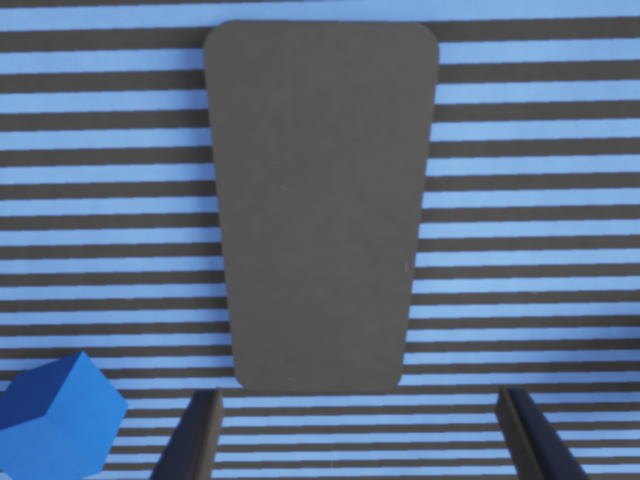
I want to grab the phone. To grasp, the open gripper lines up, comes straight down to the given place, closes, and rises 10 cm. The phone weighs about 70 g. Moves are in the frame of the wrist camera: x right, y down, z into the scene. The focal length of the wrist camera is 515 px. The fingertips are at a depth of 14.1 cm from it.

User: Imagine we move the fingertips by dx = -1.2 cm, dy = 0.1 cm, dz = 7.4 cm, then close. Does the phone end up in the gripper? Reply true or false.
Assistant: true

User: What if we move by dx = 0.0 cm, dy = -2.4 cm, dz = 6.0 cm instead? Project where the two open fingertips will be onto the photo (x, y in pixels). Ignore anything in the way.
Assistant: [251, 291] and [444, 290]
